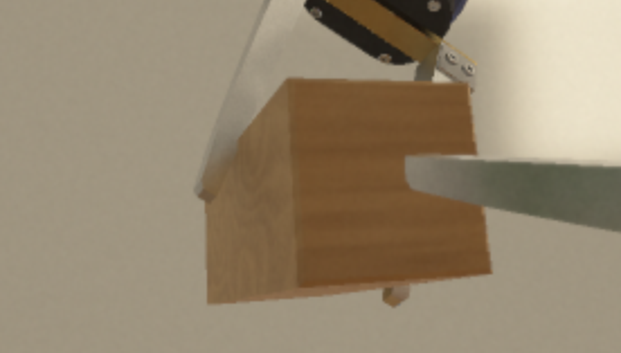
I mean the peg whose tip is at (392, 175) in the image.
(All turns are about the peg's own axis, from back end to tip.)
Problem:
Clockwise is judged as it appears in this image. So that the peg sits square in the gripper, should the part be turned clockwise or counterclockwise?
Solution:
clockwise
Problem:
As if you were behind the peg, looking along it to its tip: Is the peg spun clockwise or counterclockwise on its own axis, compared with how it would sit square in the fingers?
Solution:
clockwise
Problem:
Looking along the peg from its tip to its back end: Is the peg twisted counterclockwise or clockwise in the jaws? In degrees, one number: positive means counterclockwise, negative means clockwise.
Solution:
+30.3
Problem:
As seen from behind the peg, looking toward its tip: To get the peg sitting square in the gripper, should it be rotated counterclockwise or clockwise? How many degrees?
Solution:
counterclockwise, 30.3 deg
